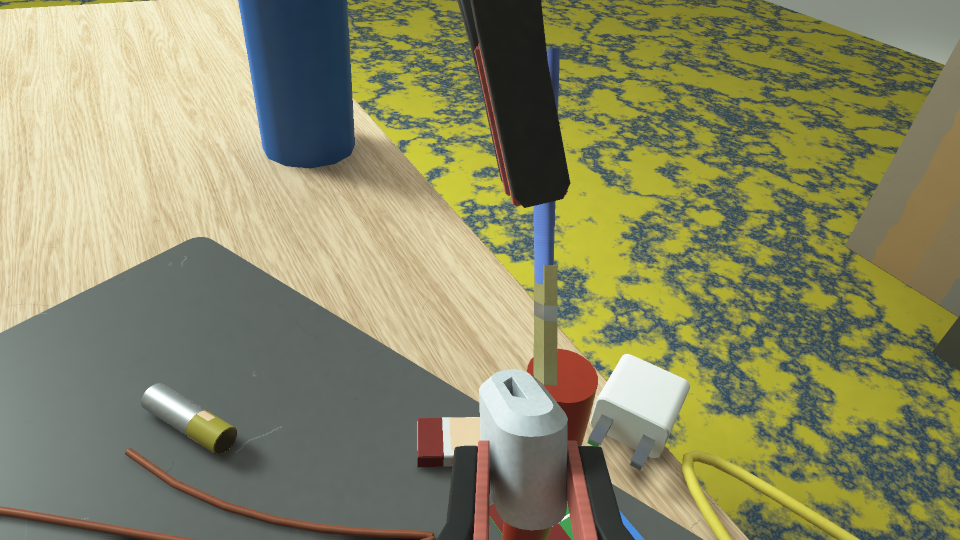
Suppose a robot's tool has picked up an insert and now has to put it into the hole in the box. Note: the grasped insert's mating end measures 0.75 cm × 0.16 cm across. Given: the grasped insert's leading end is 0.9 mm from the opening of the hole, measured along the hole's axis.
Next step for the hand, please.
Swing the insert's rear end 9 deg toward the camera, pivoting on its tip. Shift the insert 4.6 mm left and 0.8 mm toward the camera. Then slide it straight in.
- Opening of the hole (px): [513, 388]
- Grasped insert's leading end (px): [543, 380]
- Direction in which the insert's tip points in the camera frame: [0.01, 0.99, 0.11]
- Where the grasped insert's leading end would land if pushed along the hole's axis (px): [543, 385]
